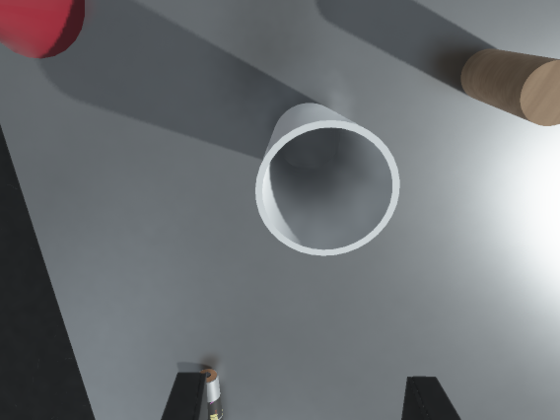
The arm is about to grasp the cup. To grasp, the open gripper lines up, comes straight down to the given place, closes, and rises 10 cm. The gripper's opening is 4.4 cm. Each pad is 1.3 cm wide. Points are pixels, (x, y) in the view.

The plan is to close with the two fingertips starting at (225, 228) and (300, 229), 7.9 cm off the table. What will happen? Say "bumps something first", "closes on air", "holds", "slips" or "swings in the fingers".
bumps something first
